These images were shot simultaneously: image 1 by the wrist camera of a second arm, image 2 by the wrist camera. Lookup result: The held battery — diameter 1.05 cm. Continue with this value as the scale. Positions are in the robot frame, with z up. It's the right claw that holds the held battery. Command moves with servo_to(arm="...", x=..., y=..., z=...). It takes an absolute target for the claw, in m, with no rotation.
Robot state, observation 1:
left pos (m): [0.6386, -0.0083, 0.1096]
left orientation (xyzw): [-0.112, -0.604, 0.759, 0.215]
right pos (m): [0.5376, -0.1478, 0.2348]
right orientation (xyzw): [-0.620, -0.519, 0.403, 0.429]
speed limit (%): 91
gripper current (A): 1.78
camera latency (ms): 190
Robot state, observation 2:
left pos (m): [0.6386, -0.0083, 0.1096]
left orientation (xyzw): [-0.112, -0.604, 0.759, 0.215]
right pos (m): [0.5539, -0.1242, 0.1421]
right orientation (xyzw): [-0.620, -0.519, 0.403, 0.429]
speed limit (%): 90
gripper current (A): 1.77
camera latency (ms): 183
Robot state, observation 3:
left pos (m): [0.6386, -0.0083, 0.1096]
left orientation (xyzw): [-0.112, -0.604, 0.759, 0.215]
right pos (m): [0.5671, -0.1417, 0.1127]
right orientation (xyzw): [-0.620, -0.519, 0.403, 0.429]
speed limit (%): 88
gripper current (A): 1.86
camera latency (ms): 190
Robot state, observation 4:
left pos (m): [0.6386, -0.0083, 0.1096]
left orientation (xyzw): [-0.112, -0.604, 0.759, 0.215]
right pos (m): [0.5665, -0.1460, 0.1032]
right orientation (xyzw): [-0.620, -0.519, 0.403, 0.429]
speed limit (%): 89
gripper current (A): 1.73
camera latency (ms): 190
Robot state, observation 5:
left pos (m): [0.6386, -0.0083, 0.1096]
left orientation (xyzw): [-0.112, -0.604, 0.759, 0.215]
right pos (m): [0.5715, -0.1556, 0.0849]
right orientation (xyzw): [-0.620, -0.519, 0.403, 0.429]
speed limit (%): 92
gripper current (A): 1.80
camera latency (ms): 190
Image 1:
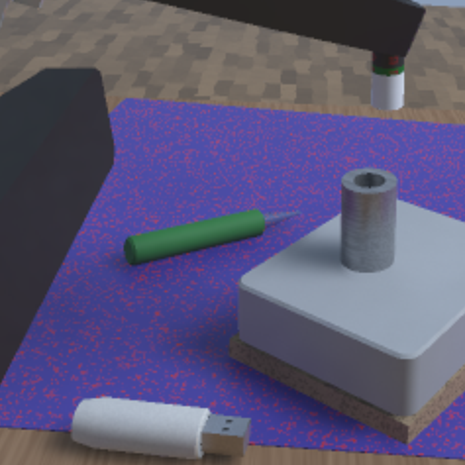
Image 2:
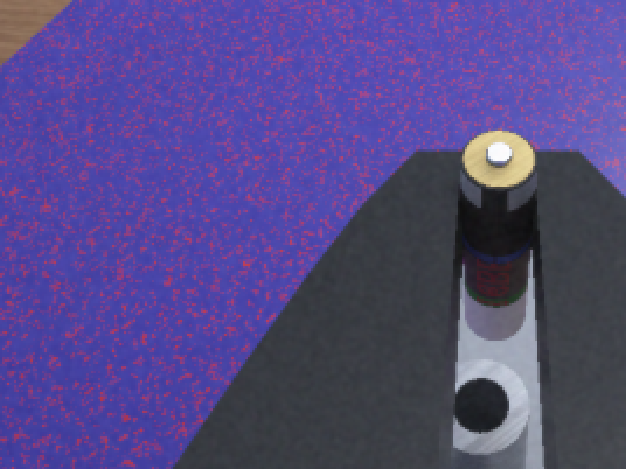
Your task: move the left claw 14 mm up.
servo_to(arm="left", x=0.6386, y=-0.0083, z=0.1236)
